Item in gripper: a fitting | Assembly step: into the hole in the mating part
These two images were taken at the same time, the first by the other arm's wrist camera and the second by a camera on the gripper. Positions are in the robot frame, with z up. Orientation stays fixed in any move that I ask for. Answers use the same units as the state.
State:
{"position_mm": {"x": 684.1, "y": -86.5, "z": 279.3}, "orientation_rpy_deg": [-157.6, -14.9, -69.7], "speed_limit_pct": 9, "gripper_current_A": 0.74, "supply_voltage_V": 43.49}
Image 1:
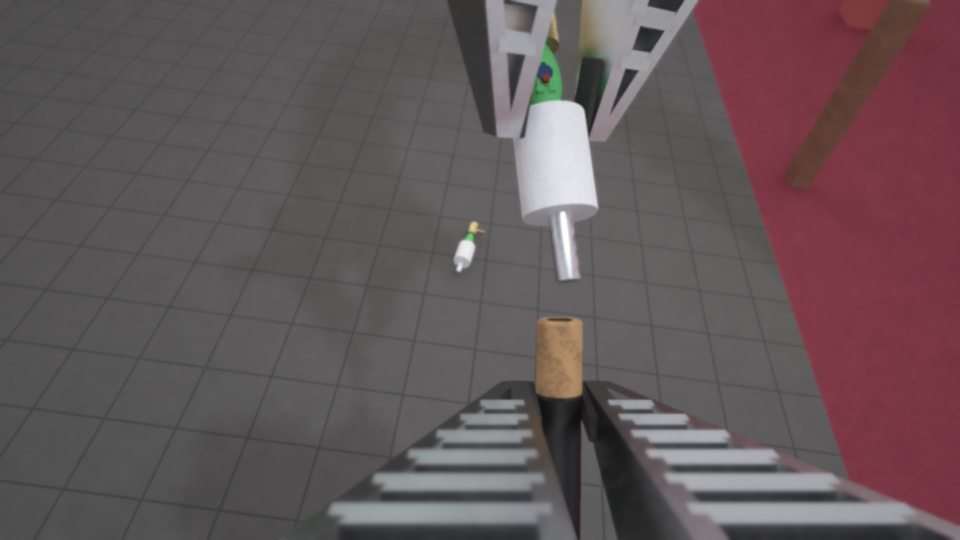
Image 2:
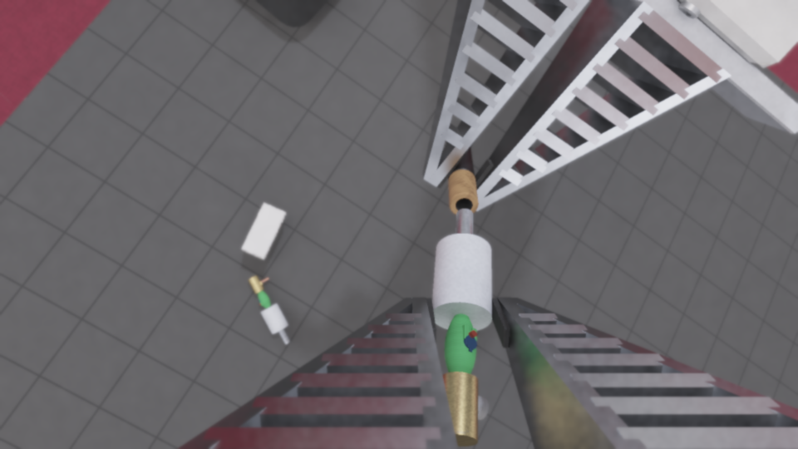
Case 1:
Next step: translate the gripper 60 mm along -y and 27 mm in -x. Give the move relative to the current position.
{"x": -27.0, "y": -60.0, "z": 0.0}
